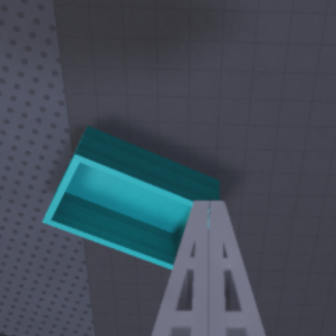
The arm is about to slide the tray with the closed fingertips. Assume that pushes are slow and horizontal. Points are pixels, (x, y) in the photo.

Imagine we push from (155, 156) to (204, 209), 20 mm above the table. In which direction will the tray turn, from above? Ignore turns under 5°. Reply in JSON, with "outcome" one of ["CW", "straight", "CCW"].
{"outcome": "CW"}
